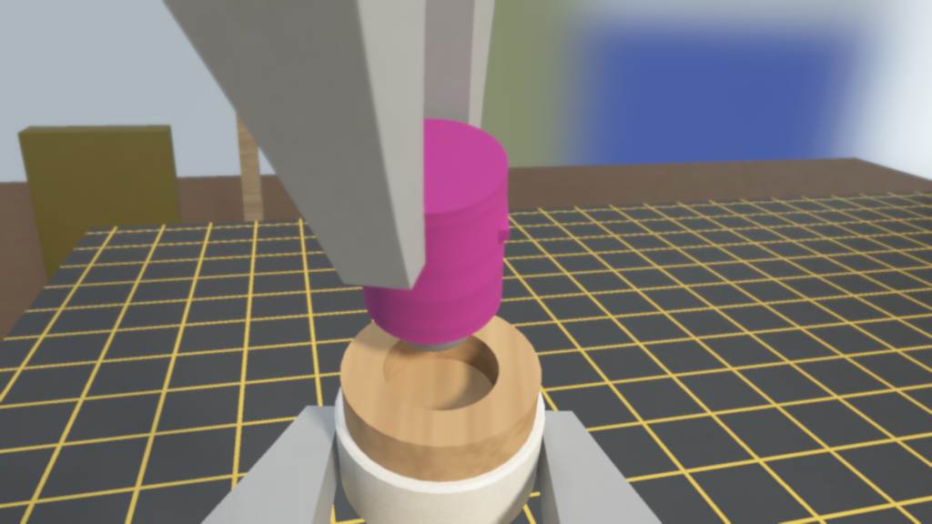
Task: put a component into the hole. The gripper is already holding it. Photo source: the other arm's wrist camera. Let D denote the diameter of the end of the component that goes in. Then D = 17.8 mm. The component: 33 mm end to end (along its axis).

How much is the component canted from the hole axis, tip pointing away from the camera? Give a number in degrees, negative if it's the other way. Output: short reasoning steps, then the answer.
If it were straight, the component would be seen about 49° from end-on
It's seen about 42° from end-on
Its rear end leans 49 - 42 = 7° towards the camera, so its tip points away from the camera
Answer: +7
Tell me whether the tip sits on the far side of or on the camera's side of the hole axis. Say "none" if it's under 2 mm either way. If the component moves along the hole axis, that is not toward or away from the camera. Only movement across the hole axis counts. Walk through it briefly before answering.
Tip at (434, 321), hole at (441, 366)
Gap along the axis ≈ 3.2 mm
Pushed straight in, it lands at (434, 335)
Its miss has a component of 31.4 px away from the camera
Scale that way ≈ 4.1 px/mm
Offset = 31.4 / 4.1 = 7.7 mm
Answer: far side
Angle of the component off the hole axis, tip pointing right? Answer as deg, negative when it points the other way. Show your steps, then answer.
Tip at (434, 321)
30 mm back along its center line: (427, 177)
If it were straight, that would be at (437, 162)
The difference has a component of 9.0 px left
At about 7.05 px/mm, that's 9.0 / 7.05 = 1.3 mm
Its rear end leans asin(1.3 / 30) = 2° that way, so its tip points right
Answer: +2
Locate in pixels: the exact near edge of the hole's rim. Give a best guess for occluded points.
(440, 410)
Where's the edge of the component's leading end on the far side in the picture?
(435, 292)
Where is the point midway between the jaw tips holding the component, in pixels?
(419, 222)
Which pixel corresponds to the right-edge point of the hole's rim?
(499, 367)
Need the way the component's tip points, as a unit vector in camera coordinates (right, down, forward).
[0.00, 0.73, 0.69]
